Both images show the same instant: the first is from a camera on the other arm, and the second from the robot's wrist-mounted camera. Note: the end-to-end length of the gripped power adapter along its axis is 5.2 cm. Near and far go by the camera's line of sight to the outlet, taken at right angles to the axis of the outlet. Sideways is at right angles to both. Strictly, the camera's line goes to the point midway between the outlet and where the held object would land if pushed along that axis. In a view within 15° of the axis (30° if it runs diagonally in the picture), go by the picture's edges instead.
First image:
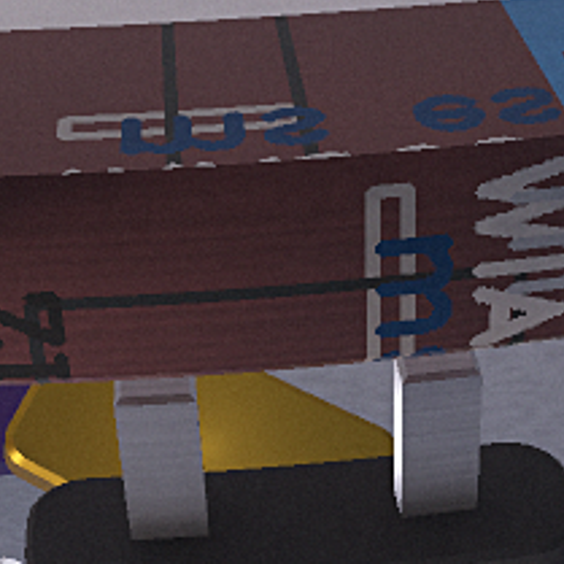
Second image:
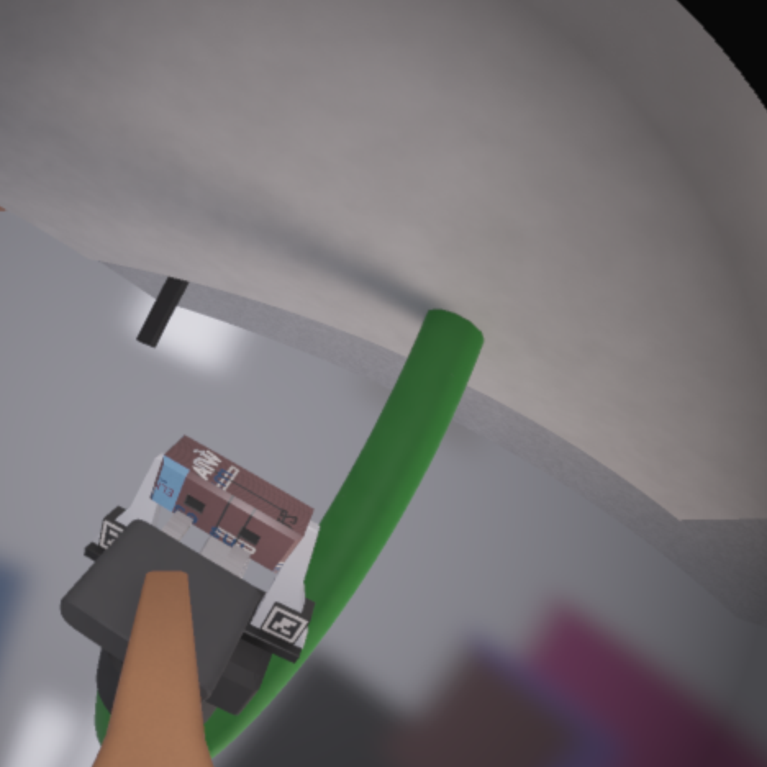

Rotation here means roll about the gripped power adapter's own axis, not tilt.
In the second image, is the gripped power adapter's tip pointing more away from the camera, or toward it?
Away

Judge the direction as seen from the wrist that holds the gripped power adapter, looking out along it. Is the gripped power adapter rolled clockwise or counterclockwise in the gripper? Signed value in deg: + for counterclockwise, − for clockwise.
-18

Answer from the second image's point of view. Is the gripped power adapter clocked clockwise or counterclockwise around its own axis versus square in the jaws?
Clockwise

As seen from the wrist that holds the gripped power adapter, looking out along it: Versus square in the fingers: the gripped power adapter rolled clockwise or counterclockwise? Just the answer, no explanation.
Clockwise
